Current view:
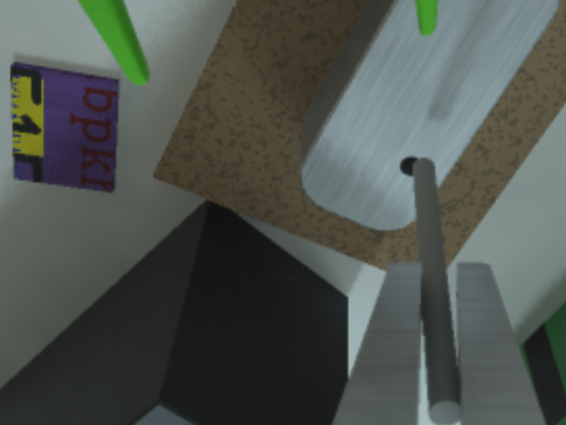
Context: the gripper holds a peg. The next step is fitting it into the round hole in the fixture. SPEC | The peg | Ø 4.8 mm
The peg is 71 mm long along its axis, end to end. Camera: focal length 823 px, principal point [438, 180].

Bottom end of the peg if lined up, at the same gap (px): [413, 185]
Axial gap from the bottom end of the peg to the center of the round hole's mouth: 8.3 mm
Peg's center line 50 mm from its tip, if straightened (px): [448, 324]
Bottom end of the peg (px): [423, 167]
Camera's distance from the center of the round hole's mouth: 18.5 cm
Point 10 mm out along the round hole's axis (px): [414, 189]
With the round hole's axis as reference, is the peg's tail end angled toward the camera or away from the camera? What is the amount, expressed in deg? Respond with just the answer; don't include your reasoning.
Toward, 2.3 degrees
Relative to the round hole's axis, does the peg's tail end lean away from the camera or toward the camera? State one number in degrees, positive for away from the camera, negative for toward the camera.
-2.3
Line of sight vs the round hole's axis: 30.8 degrees
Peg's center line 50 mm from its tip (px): [437, 316]
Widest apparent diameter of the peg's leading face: 22 px
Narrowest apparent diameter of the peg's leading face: 19 px
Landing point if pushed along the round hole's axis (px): [420, 148]
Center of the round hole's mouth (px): [411, 166]
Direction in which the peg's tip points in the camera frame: [-0.06, -0.49, 0.87]
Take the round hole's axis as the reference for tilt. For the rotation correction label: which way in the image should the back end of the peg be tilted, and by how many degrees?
Right, 1.9°
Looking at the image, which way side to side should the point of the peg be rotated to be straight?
Left
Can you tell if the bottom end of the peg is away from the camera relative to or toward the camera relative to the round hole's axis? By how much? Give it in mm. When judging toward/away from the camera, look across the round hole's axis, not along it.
Toward, 4.2 mm
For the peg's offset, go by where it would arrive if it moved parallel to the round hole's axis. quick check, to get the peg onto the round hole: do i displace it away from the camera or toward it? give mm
away from the camera, 4.2 mm
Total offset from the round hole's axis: 4.9 mm
